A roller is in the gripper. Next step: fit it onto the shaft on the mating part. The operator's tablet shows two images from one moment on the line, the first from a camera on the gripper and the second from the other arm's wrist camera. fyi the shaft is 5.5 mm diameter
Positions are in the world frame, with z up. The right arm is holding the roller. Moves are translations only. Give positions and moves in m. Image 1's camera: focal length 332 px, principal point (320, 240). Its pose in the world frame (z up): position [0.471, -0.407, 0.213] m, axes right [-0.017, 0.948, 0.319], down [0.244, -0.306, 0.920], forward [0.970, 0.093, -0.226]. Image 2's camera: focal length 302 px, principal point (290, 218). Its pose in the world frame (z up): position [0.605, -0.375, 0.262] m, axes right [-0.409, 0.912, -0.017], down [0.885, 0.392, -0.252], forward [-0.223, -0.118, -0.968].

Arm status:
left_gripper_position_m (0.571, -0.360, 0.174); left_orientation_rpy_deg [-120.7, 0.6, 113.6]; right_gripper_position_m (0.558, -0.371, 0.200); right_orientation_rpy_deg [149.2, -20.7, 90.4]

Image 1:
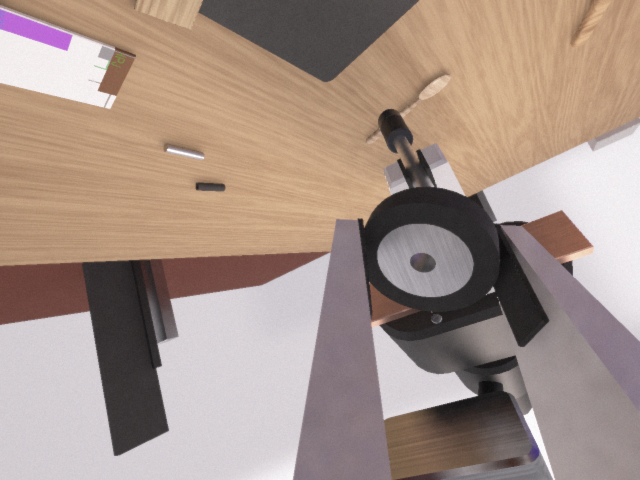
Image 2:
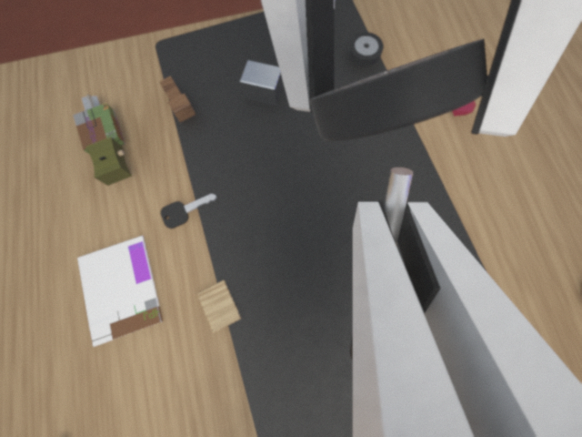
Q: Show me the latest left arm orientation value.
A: [-120.7, 0.6, 113.6]

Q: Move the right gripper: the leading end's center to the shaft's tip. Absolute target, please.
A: (0.563, -0.363, 0.186)

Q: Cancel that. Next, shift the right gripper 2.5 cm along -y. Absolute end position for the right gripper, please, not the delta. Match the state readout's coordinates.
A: (0.558, -0.396, 0.200)
